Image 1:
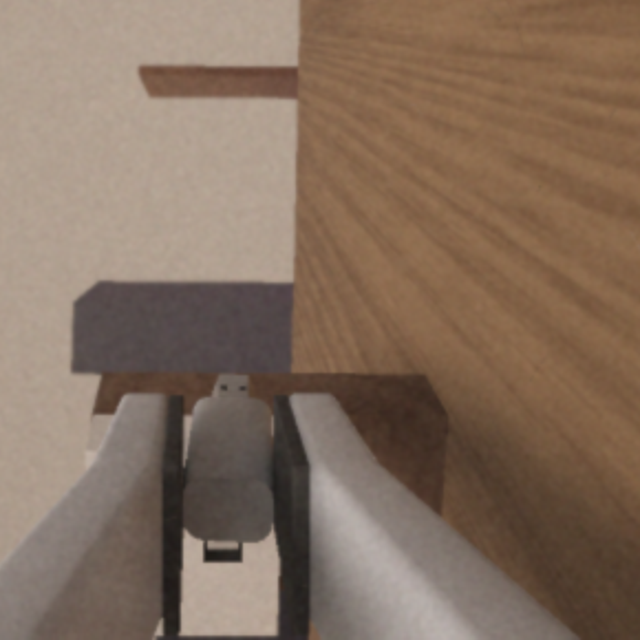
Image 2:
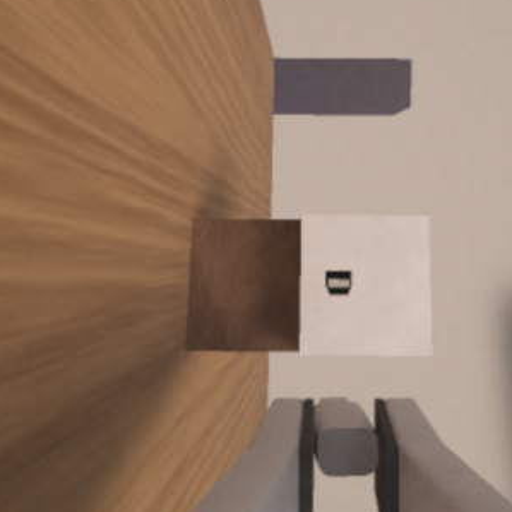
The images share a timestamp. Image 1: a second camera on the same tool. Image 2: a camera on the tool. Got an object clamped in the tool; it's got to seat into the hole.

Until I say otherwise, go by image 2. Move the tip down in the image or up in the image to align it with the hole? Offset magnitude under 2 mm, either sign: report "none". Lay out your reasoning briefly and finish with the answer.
Tip at (333, 410), hole at (338, 283)
Gap along the axis ≈ 3.2 mm
Pushed straight in, it lands at (333, 408)
Its miss has a component of 125.0 px down in the image
Scale that way ≈ 3.38 px/mm
Offset = 125.0 / 3.38 = 37.0 mm
Answer: Up
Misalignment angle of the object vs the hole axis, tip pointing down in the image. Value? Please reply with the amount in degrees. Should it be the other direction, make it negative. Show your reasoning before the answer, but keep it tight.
Tip at (333, 410)
30 mm back along its center line: (344, 442)
If it were straight, that would be at (335, 437)
The difference has a component of 5.5 px down in the image
At about 4.51 px/mm, that's 5.5 / 4.51 = 1.2 mm
Its back end leans asin(1.2 / 30) = 2° that way, so its tip points up in the image
Answer: -2
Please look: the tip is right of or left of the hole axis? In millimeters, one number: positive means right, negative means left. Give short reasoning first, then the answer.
Tip at (333, 410), hole at (338, 283)
Gap along the axis ≈ 3.2 mm
Pushed straight in, it lands at (333, 408)
Its miss has a component of 6.3 px left
Scale that way ≈ 3.28 px/mm
Offset = 6.3 / 3.28 = 1.9 mm
Answer: -1.9
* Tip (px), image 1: (234, 391)
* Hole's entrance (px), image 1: (222, 546)
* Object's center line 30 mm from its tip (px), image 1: (229, 484)
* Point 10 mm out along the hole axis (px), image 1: (224, 583)
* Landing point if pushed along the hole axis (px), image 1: (233, 383)
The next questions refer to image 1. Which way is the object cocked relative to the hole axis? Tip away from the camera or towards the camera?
Away
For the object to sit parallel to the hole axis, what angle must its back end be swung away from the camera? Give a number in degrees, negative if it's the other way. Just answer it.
3
